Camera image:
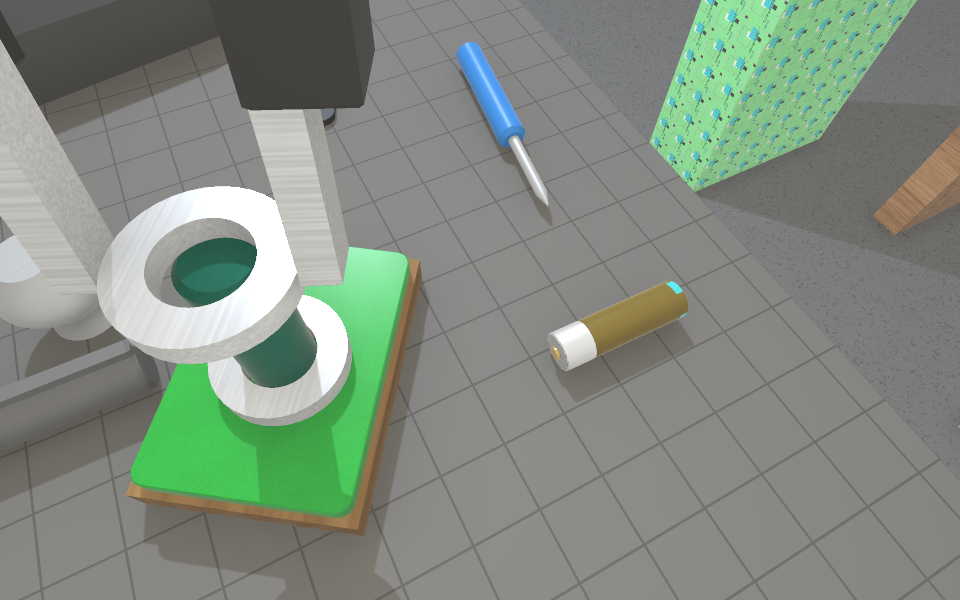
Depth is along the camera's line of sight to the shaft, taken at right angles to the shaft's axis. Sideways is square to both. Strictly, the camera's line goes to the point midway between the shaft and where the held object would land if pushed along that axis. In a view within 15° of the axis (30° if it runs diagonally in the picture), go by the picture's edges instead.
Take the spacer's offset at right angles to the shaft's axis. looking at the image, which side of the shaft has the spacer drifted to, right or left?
left
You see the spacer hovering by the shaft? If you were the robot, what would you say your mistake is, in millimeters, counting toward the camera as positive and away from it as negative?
+4.9 mm
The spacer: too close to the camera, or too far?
Too close
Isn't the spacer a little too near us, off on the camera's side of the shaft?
Yes
